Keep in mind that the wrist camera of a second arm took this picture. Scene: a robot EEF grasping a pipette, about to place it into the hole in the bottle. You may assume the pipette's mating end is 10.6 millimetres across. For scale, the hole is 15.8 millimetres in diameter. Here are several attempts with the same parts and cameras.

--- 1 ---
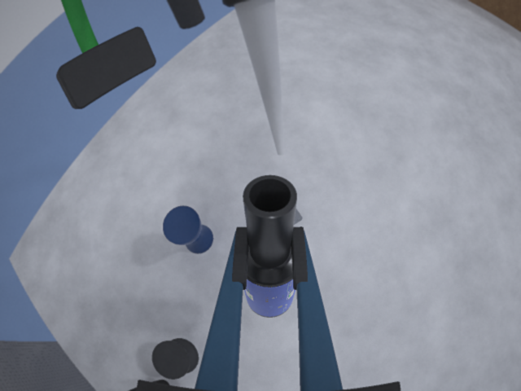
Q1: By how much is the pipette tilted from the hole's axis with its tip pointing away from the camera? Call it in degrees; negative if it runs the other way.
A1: -18
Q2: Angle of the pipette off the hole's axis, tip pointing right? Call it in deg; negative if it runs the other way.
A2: 9
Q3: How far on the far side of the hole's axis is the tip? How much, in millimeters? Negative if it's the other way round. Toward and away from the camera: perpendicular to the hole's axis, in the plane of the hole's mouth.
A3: -2.4
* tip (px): (281, 153)
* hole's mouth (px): (270, 194)
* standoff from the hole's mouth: 23.8 mm

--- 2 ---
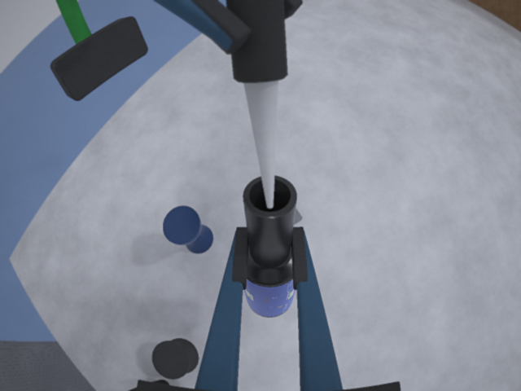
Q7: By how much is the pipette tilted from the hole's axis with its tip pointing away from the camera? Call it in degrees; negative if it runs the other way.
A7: -21
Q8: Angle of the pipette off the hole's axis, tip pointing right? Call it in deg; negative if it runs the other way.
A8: 3
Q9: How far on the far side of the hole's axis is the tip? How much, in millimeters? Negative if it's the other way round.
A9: -5.8
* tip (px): (270, 206)
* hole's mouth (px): (270, 194)
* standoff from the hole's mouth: 0.5 mm

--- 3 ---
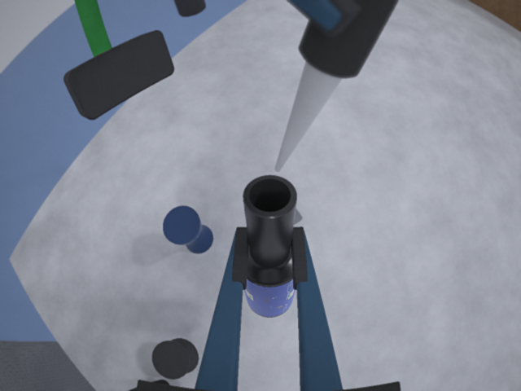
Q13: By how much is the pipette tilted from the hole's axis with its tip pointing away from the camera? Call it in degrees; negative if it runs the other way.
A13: 4
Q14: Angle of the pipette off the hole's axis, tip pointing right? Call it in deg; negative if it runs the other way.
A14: -15
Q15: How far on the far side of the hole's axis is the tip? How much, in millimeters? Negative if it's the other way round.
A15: 3.4
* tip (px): (277, 169)
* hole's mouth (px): (270, 194)
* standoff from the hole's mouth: 10.4 mm

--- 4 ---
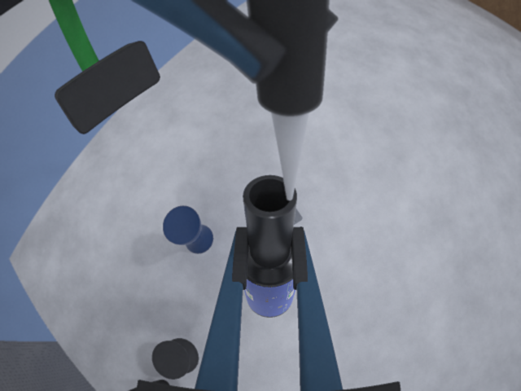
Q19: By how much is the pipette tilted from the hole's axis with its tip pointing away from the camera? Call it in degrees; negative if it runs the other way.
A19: 4
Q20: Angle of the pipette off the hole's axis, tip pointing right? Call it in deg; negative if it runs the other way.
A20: 3
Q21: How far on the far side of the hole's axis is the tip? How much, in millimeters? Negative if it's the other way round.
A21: -1.3
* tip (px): (289, 197)
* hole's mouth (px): (270, 194)
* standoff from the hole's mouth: 0.2 mm

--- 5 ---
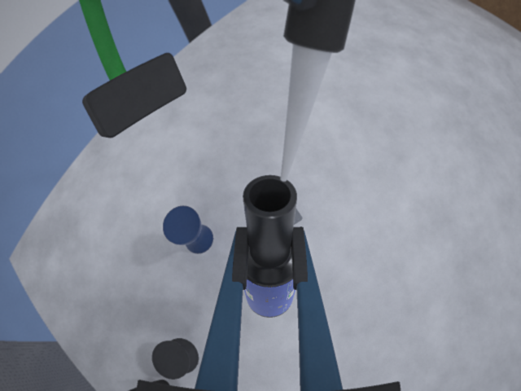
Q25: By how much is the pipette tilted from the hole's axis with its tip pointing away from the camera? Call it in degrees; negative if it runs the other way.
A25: -12
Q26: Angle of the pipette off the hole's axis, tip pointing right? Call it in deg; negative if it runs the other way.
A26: -8
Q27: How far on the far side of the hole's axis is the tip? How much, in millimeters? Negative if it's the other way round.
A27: -2.3
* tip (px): (283, 179)
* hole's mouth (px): (270, 194)
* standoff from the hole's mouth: 11.7 mm

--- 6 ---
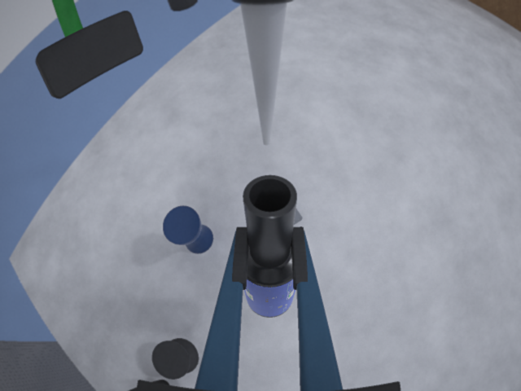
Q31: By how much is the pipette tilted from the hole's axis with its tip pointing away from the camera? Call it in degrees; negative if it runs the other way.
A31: 0
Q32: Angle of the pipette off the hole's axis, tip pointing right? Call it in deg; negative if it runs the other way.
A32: 0
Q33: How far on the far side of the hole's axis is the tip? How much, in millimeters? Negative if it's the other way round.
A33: 2.1
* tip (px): (266, 143)
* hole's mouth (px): (270, 194)
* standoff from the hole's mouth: 24.0 mm

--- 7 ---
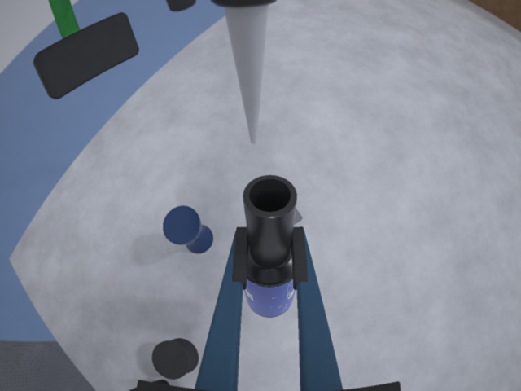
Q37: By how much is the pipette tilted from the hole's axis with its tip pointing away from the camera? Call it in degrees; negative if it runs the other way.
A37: 0
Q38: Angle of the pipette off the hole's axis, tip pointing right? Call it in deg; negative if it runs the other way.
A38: 0
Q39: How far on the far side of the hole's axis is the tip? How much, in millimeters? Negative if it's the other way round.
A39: 3.9
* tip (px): (254, 141)
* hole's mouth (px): (270, 194)
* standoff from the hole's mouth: 23.1 mm

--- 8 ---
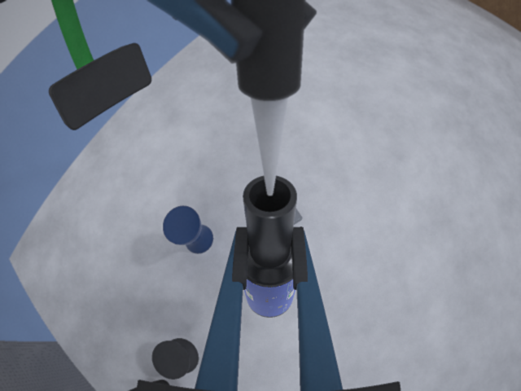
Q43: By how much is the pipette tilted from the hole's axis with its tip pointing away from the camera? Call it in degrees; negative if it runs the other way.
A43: 0
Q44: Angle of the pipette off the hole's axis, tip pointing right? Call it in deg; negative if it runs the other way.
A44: 0
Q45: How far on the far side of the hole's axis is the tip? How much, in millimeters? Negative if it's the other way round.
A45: 0.0
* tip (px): (270, 193)
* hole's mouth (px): (270, 194)
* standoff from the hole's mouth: 0.8 mm
